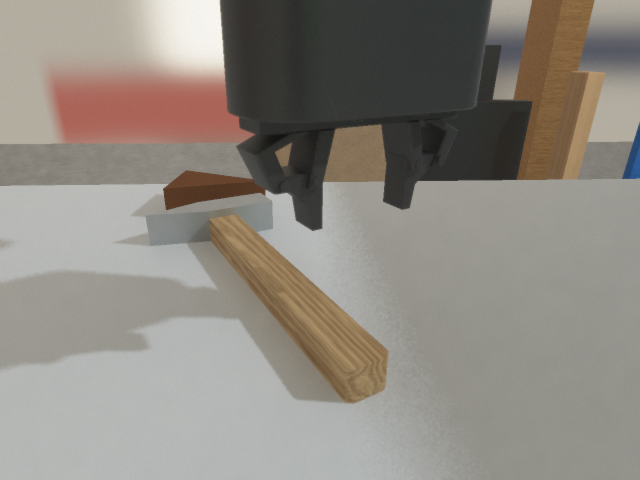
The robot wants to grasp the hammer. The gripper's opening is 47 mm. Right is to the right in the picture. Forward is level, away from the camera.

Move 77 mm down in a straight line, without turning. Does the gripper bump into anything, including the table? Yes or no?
Yes
